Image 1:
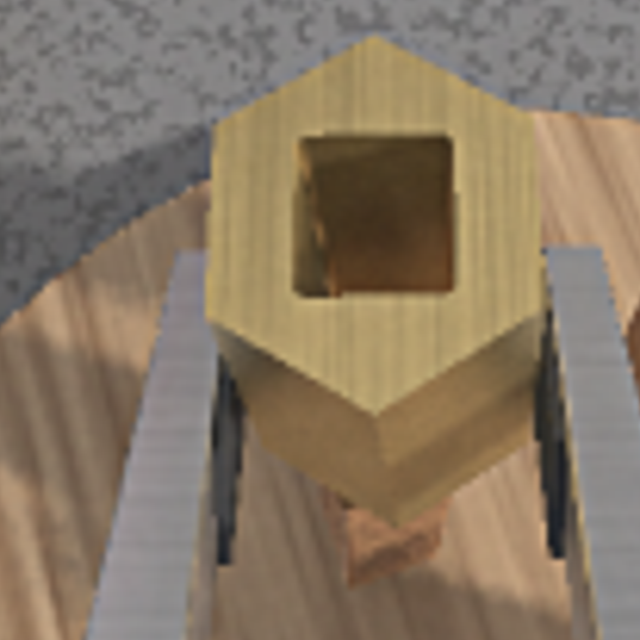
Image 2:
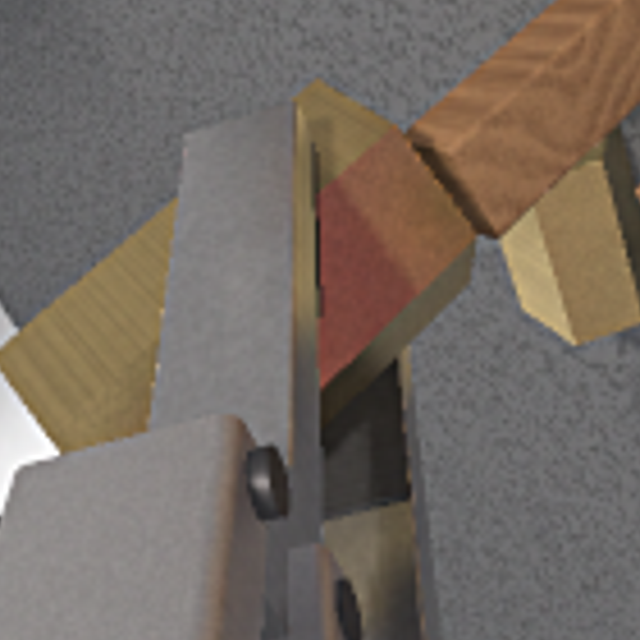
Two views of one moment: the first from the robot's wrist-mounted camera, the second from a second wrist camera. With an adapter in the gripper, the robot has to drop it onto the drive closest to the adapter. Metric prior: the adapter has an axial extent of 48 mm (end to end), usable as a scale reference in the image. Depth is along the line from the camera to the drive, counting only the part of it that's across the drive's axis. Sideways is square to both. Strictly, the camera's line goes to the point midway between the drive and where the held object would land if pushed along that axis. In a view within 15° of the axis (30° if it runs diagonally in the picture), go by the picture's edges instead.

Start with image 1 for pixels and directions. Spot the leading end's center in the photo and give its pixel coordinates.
(395, 366)

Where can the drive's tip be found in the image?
(381, 426)

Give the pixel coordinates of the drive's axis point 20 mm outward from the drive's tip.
(383, 383)

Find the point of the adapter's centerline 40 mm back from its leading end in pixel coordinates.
(378, 244)

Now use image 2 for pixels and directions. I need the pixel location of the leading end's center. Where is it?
(394, 179)

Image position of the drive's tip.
(444, 188)

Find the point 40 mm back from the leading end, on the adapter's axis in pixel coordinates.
(134, 418)

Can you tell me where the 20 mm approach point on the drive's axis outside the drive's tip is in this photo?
(321, 300)

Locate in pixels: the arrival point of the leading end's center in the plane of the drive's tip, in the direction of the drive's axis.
(412, 163)

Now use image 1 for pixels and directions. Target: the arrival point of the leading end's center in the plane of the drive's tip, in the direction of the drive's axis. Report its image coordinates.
(395, 373)

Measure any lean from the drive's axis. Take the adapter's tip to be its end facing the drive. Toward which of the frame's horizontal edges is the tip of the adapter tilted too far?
Toward the bottom edge

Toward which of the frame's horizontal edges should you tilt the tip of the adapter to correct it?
Toward the top edge

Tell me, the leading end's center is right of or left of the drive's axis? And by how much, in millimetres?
right, 1 mm

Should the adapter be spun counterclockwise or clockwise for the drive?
Counterclockwise

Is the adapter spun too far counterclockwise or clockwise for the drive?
Clockwise

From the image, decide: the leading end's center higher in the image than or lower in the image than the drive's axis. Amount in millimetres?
higher, 5 mm

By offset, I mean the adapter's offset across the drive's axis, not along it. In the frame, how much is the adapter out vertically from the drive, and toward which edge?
5 mm, toward the top edge

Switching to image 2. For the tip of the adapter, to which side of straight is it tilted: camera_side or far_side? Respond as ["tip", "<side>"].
["tip", "camera_side"]

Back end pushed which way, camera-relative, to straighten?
Toward the camera.
